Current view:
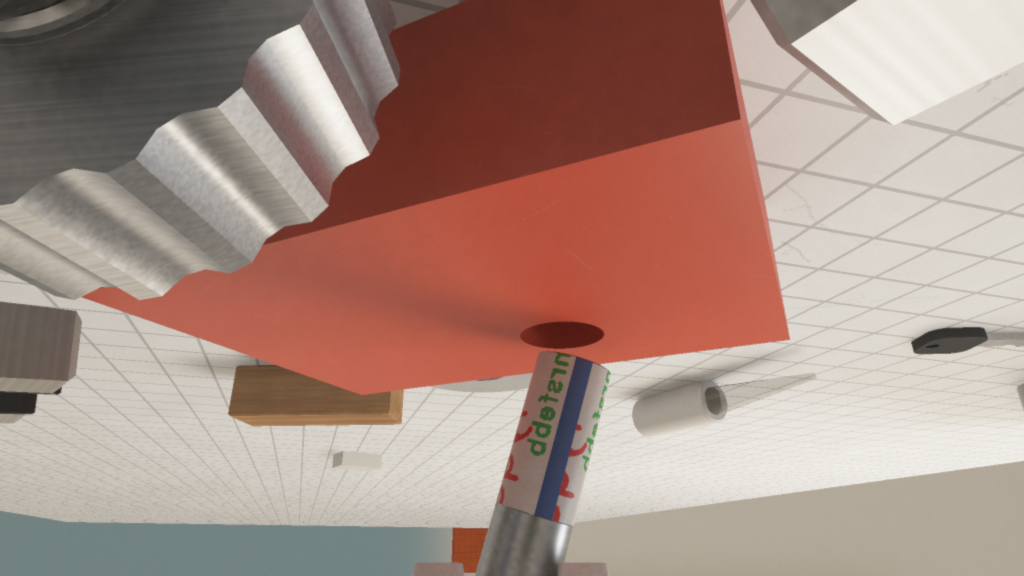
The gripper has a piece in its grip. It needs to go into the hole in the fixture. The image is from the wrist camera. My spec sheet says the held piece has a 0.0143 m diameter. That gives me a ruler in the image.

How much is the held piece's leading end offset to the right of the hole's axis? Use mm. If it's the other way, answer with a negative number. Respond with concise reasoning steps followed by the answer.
Tip at (574, 362), hole at (561, 335)
Gap along the axis ≈ 4.2 mm
Pushed straight in, it lands at (573, 341)
Its miss has a component of 11.6 px right
Scale that way ≈ 5.27 px/mm
Offset = 11.6 / 5.27 = 2.2 mm
Answer: 2.2
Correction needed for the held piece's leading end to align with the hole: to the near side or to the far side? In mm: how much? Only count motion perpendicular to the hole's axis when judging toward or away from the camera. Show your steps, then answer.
Tip at (574, 362), hole at (561, 335)
Gap along the axis ≈ 4.2 mm
Pushed straight in, it lands at (573, 341)
Its miss has a component of 6.1 px to the far side
Scale that way ≈ 1.69 px/mm
Offset = 6.1 / 1.69 = 3.6 mm
Answer: Near side, 3.6 mm
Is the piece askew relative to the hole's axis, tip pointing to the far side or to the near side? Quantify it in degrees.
Near side, 5°
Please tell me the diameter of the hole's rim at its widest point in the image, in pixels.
84 px
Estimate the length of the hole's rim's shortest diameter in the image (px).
27 px
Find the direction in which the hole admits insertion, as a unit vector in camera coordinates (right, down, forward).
[0.00, -0.92, 0.40]
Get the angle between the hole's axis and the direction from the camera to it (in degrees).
71°
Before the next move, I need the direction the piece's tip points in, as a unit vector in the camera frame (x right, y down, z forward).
[0.28, -0.92, 0.27]
